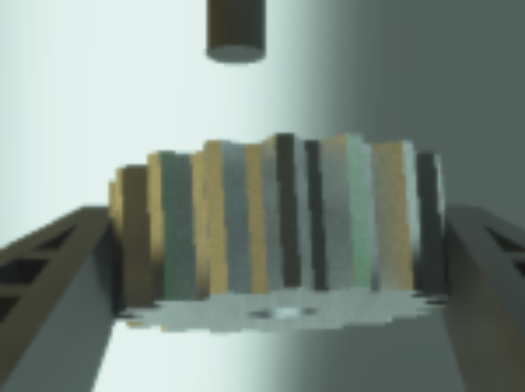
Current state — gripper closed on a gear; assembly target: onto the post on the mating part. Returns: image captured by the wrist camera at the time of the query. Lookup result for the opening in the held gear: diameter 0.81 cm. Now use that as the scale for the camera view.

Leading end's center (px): (275,175)
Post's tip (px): (235,55)
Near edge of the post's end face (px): (235,45)
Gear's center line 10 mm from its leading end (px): (279,262)
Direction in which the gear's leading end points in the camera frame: [-0.05, -0.98, 0.18]
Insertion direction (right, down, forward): [0.01, -0.98, 0.18]
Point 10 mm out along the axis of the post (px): (235,140)
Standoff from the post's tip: 13.4 mm
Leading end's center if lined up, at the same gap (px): (234,170)
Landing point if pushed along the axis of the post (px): (275,62)
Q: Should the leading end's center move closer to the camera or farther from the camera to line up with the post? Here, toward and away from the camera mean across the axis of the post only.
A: Closer
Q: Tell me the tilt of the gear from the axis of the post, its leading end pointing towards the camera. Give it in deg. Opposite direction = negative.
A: 0.1
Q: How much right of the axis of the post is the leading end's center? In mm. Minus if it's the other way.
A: 4.6
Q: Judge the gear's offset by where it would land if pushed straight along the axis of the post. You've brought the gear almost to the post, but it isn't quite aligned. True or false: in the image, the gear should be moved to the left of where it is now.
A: True
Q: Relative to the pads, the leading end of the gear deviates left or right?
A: Left
